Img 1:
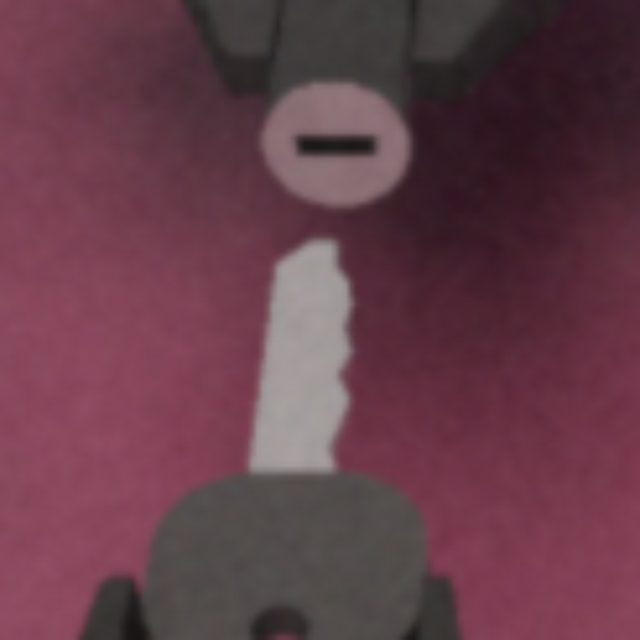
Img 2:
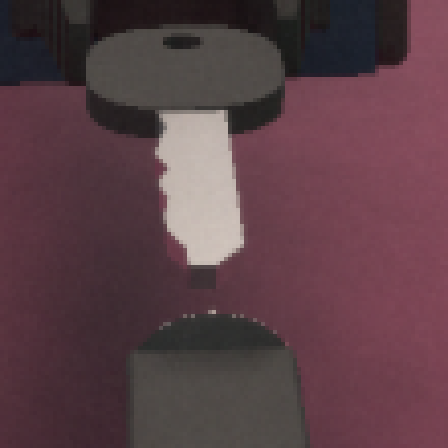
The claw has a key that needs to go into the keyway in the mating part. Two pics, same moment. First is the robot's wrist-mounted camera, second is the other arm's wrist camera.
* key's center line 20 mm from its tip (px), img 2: (192, 162)
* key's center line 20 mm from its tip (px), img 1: (305, 412)
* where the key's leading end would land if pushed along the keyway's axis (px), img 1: (335, 145)
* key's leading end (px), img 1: (322, 253)
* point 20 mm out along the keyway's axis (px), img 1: (320, 282)
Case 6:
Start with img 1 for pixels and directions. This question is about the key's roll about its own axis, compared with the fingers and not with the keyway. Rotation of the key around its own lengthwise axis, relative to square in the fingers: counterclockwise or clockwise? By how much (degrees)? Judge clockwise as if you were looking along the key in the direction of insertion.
0 degrees
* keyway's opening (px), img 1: (336, 145)
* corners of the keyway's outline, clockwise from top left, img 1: (294, 134), (376, 134), (377, 156), (296, 156)
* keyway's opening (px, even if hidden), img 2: (211, 394)
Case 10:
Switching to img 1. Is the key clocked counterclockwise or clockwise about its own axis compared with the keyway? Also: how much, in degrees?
0 degrees
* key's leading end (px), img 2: (202, 277)
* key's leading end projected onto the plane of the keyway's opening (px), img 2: (212, 394)
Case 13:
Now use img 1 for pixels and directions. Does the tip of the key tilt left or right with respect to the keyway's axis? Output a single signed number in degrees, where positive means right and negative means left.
0
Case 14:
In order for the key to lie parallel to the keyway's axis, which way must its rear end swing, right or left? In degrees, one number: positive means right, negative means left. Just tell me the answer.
0
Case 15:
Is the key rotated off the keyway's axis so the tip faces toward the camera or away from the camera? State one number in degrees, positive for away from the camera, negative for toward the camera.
0
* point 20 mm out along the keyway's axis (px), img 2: (200, 251)
